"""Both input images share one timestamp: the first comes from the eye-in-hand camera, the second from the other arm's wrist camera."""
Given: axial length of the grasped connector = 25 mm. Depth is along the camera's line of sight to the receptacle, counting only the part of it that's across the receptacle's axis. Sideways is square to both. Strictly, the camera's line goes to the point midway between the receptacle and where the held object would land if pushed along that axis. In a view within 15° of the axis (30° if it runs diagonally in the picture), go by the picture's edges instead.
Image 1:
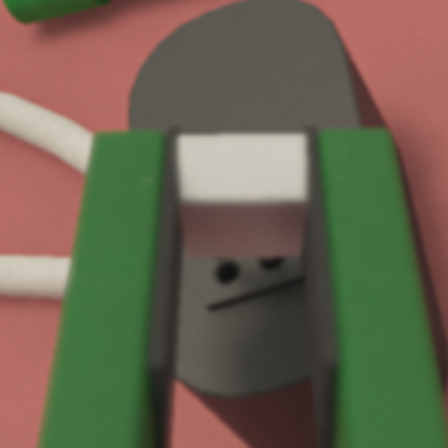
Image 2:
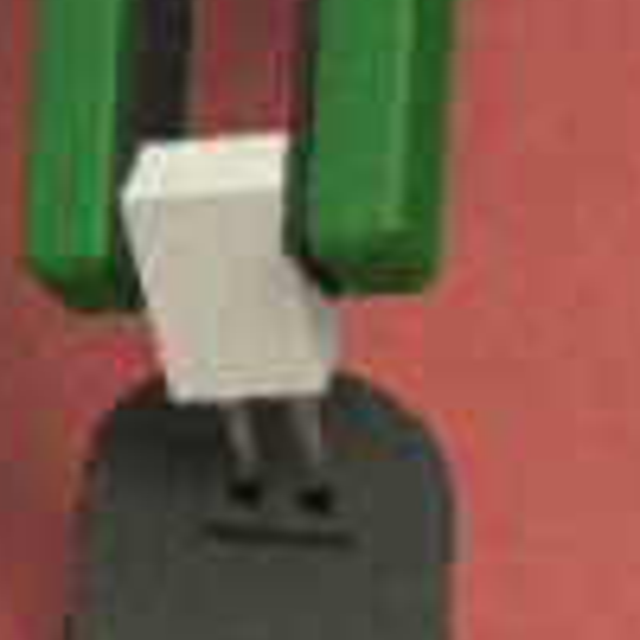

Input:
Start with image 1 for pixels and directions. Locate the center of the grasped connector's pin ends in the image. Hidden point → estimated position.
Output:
[243, 250]
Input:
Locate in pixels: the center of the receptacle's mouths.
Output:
[248, 264]
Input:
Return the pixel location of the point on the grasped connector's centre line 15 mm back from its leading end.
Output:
[243, 204]
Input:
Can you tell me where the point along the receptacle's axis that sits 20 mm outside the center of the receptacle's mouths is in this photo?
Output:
[174, 172]
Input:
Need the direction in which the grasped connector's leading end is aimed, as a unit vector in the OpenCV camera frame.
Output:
[-0.02, 0.38, 0.92]
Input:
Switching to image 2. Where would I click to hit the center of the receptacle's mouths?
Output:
[282, 494]
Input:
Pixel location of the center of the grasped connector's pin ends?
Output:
[278, 459]
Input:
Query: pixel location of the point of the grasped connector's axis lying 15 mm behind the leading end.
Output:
[237, 286]
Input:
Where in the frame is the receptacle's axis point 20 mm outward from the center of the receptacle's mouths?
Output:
[318, 312]
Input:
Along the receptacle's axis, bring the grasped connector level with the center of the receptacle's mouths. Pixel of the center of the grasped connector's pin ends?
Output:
[272, 489]
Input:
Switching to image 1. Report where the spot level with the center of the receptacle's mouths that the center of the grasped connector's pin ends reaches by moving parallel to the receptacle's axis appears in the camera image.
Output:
[255, 265]
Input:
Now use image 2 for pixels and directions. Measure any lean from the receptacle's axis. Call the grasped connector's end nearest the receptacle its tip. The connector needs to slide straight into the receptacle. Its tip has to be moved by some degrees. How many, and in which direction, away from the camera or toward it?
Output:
12.9 degrees, away from the camera.
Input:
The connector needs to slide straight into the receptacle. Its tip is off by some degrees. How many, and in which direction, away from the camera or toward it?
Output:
12.9 degrees, toward the camera.
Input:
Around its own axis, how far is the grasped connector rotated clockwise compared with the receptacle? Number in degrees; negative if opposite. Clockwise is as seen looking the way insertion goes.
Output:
9.7
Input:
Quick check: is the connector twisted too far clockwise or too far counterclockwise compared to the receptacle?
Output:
clockwise
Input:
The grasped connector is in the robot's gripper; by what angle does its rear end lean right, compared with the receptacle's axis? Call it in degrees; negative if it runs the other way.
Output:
-20.1
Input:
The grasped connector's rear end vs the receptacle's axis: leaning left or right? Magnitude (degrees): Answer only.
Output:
20.1° left
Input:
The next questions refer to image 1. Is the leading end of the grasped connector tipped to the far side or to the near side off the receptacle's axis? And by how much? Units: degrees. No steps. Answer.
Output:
21.5° to the far side
